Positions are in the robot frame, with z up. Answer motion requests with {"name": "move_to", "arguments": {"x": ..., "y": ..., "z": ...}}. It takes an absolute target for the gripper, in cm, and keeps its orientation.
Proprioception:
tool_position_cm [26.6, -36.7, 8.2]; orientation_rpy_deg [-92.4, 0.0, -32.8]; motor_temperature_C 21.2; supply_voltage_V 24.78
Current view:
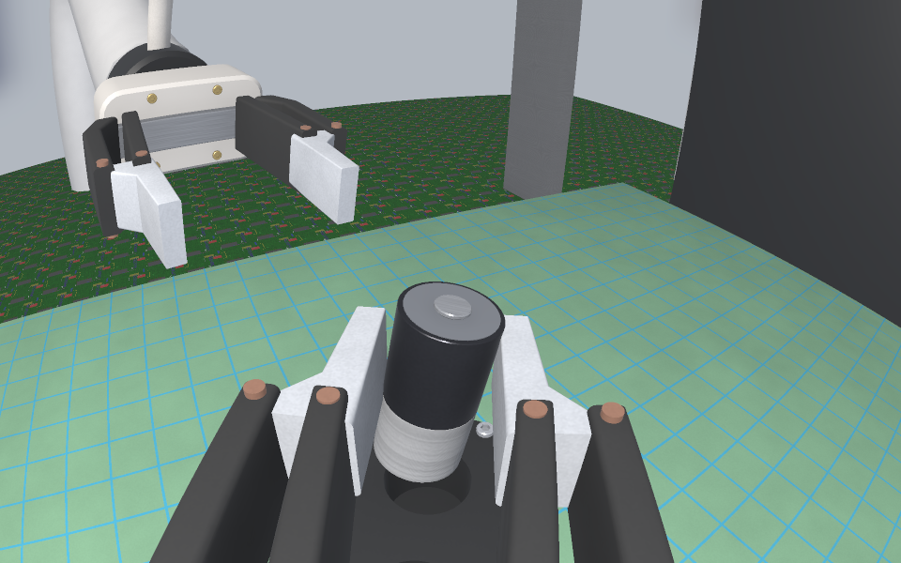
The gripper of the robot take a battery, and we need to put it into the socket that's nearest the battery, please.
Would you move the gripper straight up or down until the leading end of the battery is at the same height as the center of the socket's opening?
{"name": "move_to", "arguments": {"x": 26.6, "y": -36.7, "z": 6.6}}

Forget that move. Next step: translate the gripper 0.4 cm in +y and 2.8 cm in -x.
{"name": "move_to", "arguments": {"x": 23.8, "y": -36.3, "z": 8.2}}
